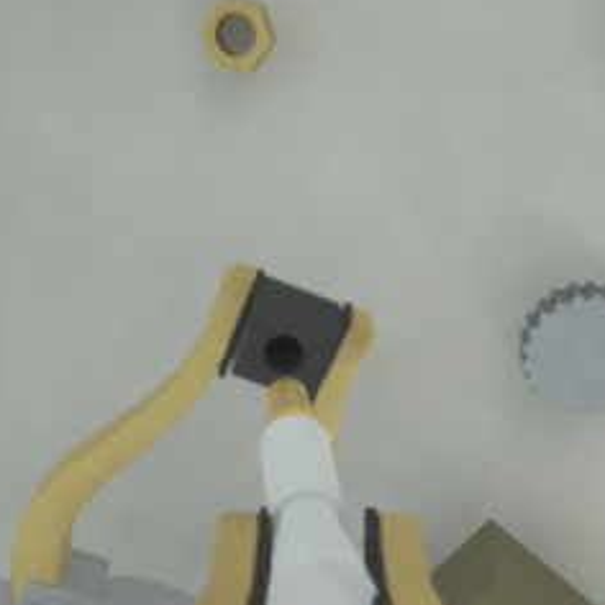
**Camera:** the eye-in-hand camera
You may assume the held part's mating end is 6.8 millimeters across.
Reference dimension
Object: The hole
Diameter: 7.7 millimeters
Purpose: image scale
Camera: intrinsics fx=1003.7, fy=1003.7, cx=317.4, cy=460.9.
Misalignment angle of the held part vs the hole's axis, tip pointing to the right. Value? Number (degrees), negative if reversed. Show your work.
Tip at [286, 396]
50 mm back along its center line: [318, 581]
If it were straight, that would be at [277, 566]
The difference has a component of 42.0 px to the right
At about 8.3 px/mm, that's 42.0 / 8.3 = 5.1 mm
Its tail end leans asin(5.1 / 50) = 6° that way, so its tip points to the left
So: -6
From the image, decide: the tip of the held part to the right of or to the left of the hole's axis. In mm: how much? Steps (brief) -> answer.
Tip at [286, 396], hole at [283, 354]
Gap along the axis ≈ 23.2 mm
Pushed straight in, it lands at [289, 344]
Its miss has a component of 5.1 px to the right
Scale that way ≈ 5.42 px/mm
Offset = 5.1 / 5.42 = 0.9 mm
So: Right, 0.9 mm
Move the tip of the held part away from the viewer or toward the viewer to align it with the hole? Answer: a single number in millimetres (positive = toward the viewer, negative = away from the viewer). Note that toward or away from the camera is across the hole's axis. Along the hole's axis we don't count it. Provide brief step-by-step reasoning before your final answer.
Tip at [286, 396], hole at [283, 354]
Gap along the axis ≈ 23.2 mm
Pushed straight in, it lands at [289, 344]
Its miss has a component of 10.0 px toward the viewer
Scale that way ≈ 5.07 px/mm
Offset = 10.0 / 5.07 = 2.0 mm
So: -2.0
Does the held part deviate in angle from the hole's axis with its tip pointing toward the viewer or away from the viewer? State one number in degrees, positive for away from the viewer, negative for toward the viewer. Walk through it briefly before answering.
If it were straight, the held part would be seen about 24° from end-on
It's seen about 27° from end-on
Its tail end leans 27 - 24 = 3° away from the viewer, so its tip points toward the viewer
So: -3
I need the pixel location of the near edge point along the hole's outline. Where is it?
[284, 334]
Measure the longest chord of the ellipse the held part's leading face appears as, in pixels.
41 px
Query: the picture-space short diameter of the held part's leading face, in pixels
37 px
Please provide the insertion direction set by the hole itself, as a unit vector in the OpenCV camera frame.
[0.00, -0.47, 0.88]
